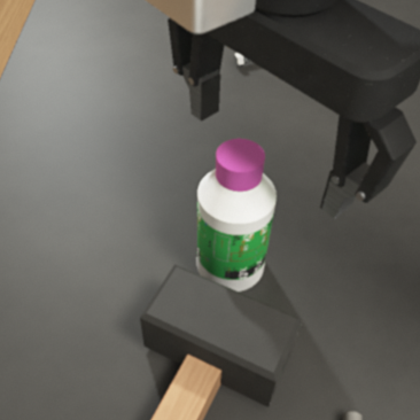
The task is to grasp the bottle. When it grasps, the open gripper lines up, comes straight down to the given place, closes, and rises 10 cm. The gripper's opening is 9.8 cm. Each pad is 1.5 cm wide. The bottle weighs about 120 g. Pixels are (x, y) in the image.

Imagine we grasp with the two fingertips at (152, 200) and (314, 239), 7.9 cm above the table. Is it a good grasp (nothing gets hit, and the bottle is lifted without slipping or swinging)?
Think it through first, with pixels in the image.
Way in: clear.
The fingers overlap it by 0.8 cm from their tips.
They meet a corner or a slope.
That's too steep for friction to hold.
Answer: No.
